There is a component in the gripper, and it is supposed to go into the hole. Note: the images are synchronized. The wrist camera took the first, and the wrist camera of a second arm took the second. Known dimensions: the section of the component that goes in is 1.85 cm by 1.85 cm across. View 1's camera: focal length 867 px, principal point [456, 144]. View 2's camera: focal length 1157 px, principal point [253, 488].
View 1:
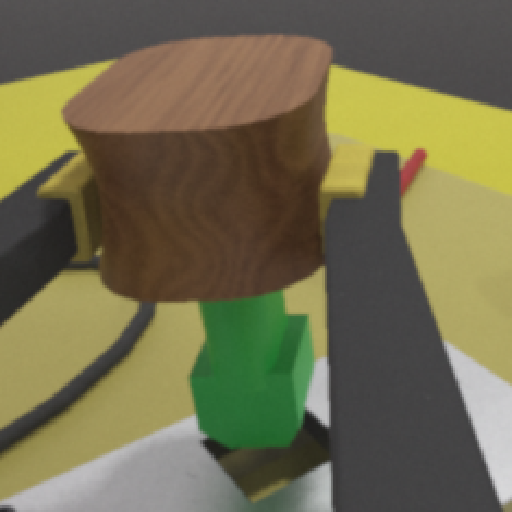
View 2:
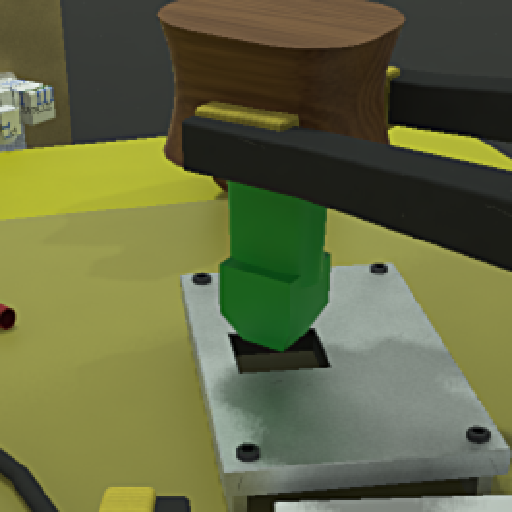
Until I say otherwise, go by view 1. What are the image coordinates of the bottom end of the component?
[265, 427]

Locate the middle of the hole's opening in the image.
[275, 445]

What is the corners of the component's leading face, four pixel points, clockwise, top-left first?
[243, 409], [297, 407], [288, 446], [230, 448]

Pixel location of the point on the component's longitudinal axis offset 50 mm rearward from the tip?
[227, 198]

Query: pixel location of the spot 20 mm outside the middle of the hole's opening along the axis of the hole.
[267, 359]

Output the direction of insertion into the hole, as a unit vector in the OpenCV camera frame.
[0.00, 0.93, 0.36]

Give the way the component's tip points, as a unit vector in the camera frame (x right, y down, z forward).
[0.04, 0.92, 0.39]

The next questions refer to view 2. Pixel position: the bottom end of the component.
[274, 335]

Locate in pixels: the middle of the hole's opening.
[278, 349]

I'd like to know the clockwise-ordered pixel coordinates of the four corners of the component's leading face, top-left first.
[242, 339], [267, 320], [306, 332], [282, 351]

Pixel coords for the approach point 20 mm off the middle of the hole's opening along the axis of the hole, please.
[279, 270]

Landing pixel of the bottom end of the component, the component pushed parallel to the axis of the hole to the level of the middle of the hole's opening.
[274, 352]

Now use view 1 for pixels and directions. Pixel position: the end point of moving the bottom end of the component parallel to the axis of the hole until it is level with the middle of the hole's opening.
[266, 445]

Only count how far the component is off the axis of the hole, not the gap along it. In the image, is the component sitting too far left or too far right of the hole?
Left

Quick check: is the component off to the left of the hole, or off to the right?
It's off to the left.

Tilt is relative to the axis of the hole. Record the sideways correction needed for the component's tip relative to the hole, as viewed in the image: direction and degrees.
Left, 3°

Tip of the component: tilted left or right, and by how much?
Right by 3°

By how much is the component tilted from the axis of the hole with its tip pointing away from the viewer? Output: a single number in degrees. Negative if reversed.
1
